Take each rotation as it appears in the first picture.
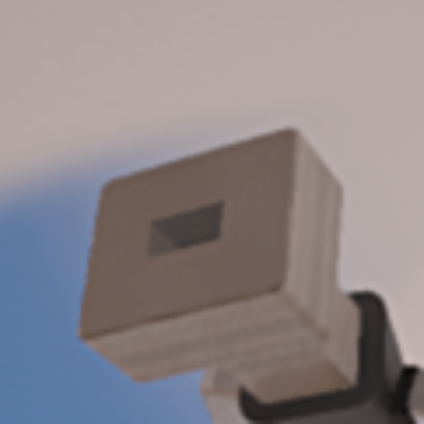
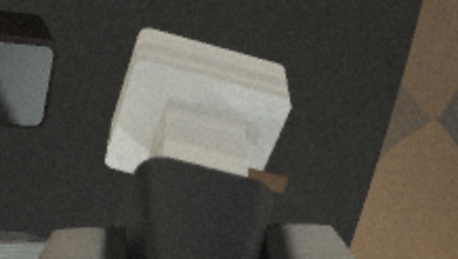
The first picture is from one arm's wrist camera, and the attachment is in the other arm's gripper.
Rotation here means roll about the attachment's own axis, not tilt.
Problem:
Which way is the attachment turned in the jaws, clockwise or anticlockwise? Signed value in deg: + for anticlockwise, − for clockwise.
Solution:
14.7
